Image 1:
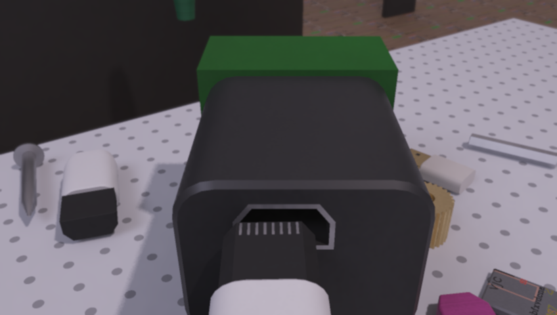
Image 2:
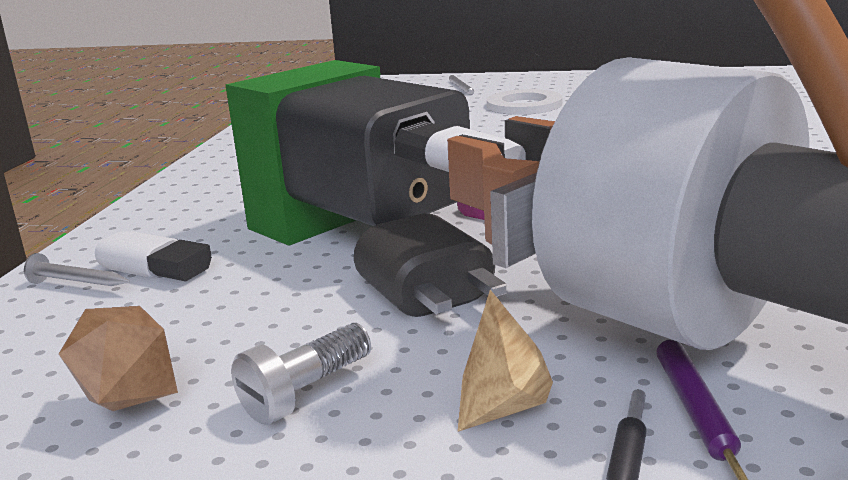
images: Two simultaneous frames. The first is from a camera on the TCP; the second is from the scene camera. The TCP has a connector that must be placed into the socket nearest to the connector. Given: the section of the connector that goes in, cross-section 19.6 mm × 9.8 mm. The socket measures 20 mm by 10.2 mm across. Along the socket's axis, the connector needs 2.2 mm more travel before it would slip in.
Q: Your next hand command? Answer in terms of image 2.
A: Tilt the connector's rear end 3° up in the image and 3° closer to the camera, pivoting on its tip. Shift the connector 0.002 m up in the image and 0.002 m farther from the camera. Then guide it straight in.
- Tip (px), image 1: (269, 238)
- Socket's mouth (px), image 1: (284, 227)
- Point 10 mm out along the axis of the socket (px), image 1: (284, 258)
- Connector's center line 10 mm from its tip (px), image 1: (269, 273)
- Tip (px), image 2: (412, 137)
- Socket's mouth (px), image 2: (414, 131)
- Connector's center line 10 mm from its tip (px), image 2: (430, 142)
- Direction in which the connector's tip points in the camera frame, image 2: [-0.71, -0.28, 0.64]
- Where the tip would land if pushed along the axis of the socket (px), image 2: (408, 136)
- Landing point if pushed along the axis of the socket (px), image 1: (269, 231)
